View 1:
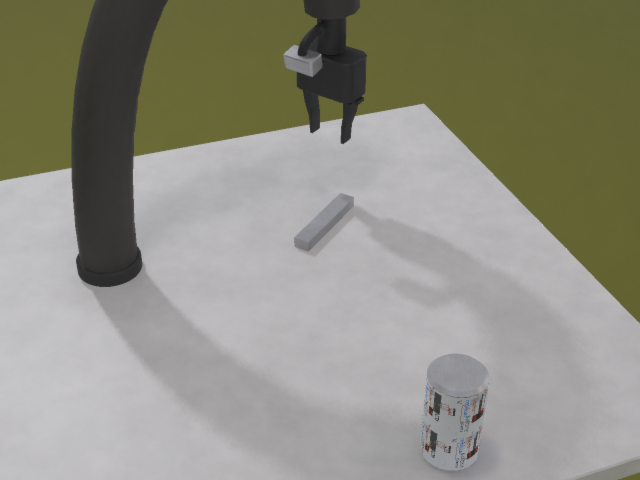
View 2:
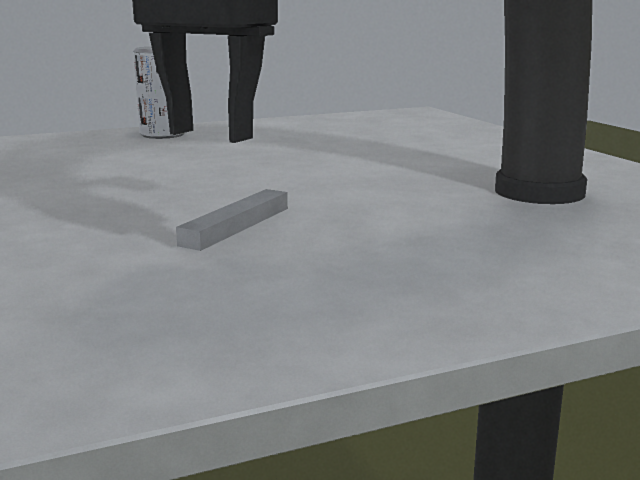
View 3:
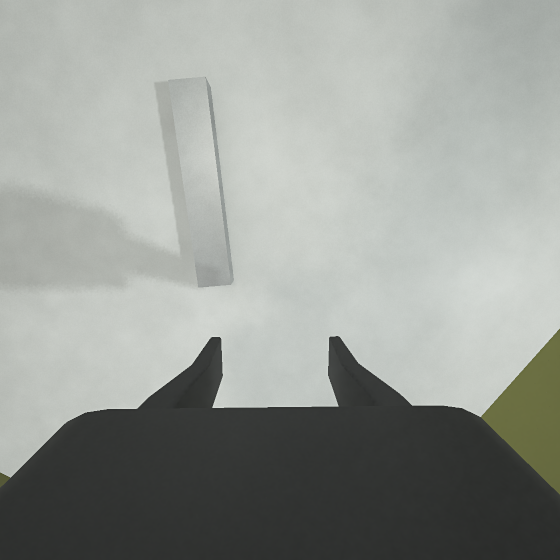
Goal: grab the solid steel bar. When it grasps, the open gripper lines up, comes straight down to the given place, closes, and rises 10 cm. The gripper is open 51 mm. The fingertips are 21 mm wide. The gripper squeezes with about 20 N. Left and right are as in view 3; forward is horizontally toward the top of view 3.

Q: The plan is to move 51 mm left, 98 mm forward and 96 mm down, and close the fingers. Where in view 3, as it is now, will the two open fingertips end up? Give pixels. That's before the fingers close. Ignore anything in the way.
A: (168, 169) and (239, 169)

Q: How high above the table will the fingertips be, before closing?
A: 3 mm

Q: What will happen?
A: It's held firmly, and lifts cleanly.

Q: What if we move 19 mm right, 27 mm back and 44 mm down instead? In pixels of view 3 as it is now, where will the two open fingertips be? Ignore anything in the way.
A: (265, 365) and (344, 365)

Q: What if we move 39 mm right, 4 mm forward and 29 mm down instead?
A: (299, 328) and (388, 327)
